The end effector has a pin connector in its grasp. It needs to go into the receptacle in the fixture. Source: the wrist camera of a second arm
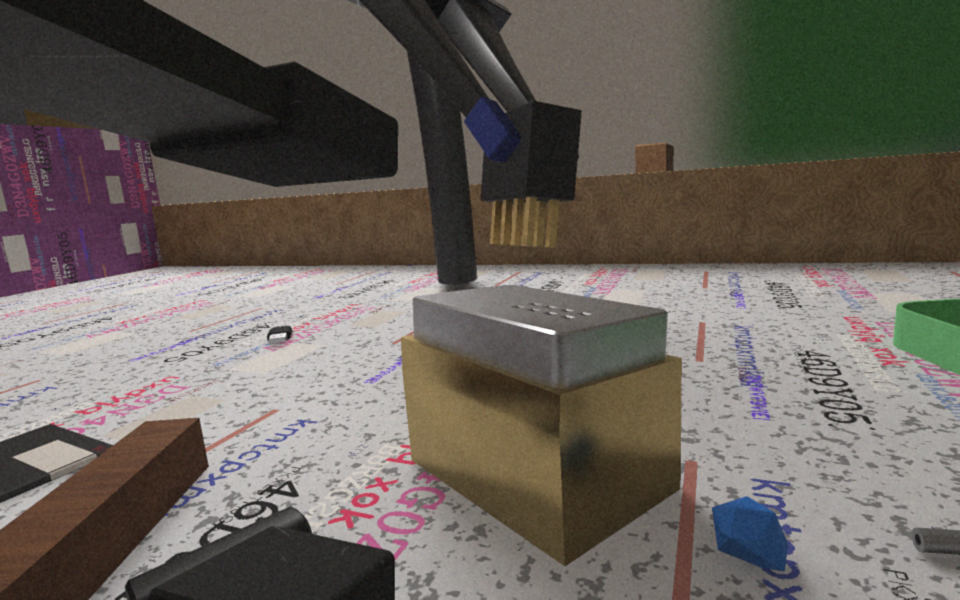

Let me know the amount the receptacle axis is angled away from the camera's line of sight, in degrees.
79

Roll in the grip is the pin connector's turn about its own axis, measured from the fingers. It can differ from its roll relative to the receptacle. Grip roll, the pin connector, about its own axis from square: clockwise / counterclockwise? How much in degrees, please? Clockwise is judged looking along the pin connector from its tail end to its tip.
24 deg clockwise

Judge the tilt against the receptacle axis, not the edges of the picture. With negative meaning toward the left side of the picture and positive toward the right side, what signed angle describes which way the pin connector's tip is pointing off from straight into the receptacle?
-4°

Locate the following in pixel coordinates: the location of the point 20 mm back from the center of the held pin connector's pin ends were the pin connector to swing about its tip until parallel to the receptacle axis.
(521, 183)

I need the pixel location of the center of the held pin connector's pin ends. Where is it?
(521, 245)

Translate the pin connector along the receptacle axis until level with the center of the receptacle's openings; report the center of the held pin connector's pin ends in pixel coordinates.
(520, 312)

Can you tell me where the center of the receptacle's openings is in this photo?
(549, 310)

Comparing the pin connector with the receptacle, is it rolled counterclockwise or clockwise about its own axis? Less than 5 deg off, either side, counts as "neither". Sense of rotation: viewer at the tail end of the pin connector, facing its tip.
clockwise

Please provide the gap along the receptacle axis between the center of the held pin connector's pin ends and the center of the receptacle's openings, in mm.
22.7

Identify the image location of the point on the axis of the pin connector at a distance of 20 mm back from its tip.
(525, 184)

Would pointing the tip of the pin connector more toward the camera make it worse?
Yes

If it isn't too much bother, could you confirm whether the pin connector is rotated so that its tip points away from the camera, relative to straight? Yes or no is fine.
No

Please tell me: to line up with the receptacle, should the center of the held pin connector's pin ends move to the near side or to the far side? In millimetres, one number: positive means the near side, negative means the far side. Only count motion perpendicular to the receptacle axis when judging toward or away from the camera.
-5.6

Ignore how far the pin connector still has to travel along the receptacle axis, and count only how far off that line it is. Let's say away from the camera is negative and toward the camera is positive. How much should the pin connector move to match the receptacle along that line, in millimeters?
-5.6 mm
